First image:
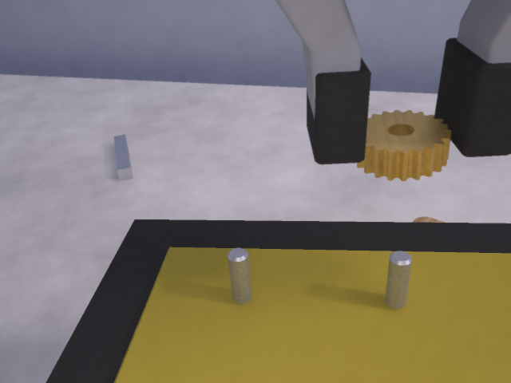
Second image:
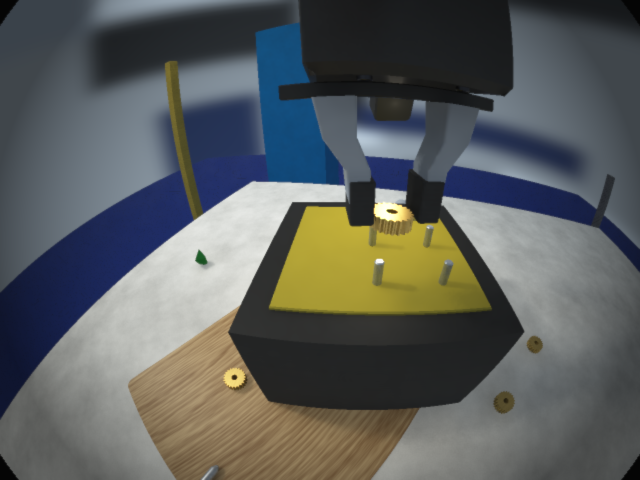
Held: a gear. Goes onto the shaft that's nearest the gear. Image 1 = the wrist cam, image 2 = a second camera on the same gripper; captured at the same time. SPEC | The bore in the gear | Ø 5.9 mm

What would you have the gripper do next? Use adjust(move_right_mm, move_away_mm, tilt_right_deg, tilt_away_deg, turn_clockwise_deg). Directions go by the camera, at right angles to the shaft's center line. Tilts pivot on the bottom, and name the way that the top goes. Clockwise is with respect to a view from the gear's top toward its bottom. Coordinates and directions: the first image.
adjust(3.1, -5.0, 3, 2, 0)
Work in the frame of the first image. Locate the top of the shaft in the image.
[401, 255]
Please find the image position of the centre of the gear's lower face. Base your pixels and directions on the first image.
[399, 156]
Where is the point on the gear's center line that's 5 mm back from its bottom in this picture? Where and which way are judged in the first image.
[400, 137]
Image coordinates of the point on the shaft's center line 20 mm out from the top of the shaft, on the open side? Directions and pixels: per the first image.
[409, 189]
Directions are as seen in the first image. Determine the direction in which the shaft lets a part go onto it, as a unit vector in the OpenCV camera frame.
[0.07, 0.84, 0.54]
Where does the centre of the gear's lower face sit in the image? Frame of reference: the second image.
[389, 224]
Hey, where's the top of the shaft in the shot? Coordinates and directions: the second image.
[379, 260]
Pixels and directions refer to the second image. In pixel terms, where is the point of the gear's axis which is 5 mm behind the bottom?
[391, 215]
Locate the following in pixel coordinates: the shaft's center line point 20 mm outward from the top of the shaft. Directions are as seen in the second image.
[383, 229]
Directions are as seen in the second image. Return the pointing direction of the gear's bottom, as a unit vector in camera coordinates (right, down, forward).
[-0.01, 0.86, 0.51]
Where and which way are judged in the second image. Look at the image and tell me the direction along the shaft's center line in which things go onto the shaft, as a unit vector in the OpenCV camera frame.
[0.04, 0.85, 0.53]
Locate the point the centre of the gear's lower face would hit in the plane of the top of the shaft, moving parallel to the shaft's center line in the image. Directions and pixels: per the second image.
[384, 267]
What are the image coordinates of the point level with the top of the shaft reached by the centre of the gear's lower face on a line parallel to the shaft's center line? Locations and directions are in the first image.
[390, 242]
